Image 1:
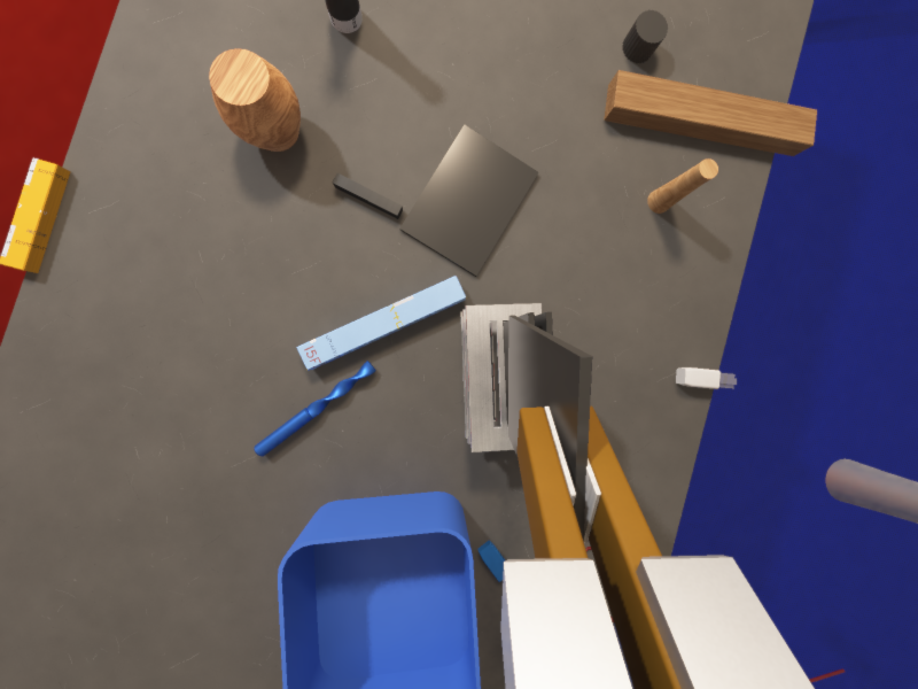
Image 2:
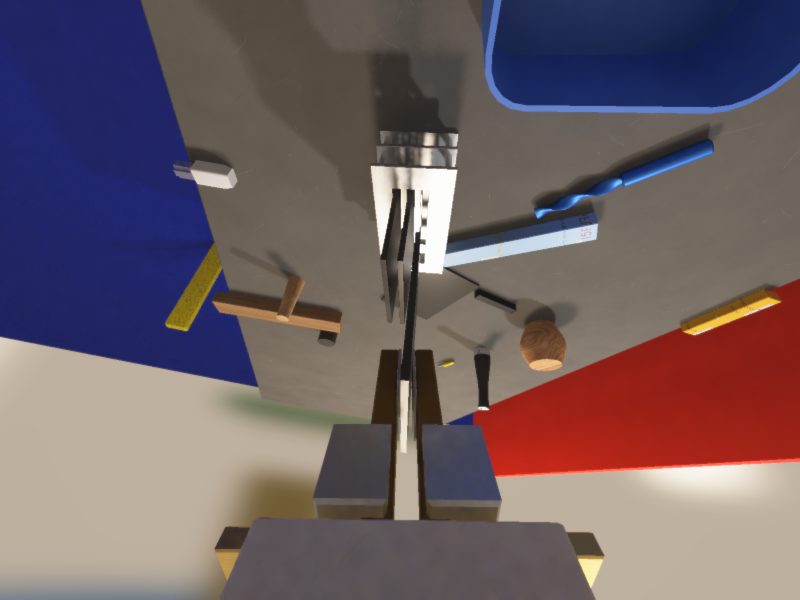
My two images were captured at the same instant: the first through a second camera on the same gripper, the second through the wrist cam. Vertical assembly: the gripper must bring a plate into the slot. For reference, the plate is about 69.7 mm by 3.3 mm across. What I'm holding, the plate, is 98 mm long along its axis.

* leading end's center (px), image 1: (511, 378)
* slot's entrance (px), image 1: (495, 374)
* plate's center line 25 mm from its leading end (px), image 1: (521, 392)
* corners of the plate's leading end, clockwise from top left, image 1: (508, 315), (514, 315), (514, 436), (508, 436)
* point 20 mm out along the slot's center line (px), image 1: (501, 376)
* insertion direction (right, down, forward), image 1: [-0.08, 0.02, 1.00]
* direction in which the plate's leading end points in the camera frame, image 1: [-0.06, -0.19, 0.98]
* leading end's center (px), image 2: (416, 277)
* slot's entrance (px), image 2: (422, 231)
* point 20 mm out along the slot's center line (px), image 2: (420, 252)
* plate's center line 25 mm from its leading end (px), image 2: (413, 304)
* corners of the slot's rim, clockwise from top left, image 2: (421, 190), (429, 190), (424, 263), (418, 263)
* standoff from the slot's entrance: 41.9 mm
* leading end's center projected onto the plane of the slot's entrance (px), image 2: (421, 232)
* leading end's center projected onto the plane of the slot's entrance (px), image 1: (497, 373)
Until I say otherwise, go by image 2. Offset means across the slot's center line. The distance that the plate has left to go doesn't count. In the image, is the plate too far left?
Yes
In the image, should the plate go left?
No
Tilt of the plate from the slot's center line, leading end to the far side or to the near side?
far side
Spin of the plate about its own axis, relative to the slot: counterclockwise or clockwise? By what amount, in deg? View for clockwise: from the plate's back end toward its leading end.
0°
